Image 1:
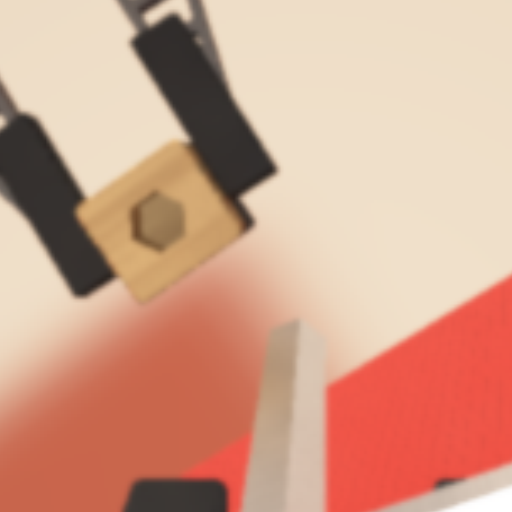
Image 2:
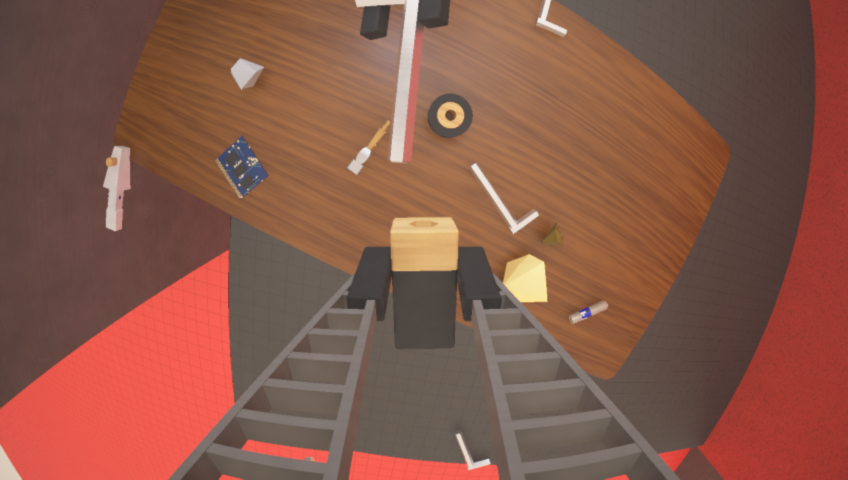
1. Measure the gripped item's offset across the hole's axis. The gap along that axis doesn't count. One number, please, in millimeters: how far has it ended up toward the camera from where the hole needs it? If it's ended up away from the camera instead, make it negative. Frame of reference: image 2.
-25.8 mm
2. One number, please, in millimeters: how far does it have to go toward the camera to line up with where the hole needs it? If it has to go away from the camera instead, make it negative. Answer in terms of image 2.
+25.8 mm
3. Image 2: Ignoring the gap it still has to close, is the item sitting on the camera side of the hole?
No
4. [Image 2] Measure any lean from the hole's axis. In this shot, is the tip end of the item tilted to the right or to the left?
It's tilted to the left.
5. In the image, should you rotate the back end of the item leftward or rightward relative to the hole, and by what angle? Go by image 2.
Leftward, 5°
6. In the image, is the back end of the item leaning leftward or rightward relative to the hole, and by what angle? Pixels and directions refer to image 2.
Rightward, 5°
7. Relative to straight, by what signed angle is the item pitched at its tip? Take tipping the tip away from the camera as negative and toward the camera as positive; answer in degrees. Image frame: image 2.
+8°
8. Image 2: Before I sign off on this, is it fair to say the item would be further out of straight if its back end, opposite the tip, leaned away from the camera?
Yes
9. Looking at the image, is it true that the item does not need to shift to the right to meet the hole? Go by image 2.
No
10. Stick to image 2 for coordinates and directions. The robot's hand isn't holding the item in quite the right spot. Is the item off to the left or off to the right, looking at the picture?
It's off to the left.
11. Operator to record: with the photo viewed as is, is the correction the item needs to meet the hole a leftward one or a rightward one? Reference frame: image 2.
Rightward
